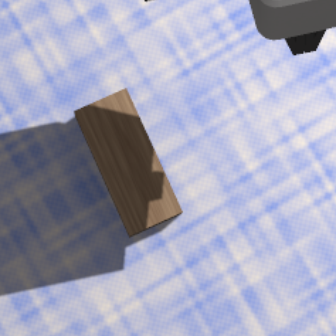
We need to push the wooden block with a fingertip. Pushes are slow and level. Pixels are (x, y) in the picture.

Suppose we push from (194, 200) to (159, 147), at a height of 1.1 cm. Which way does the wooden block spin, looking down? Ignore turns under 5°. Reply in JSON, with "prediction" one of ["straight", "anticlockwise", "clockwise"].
{"prediction": "straight"}
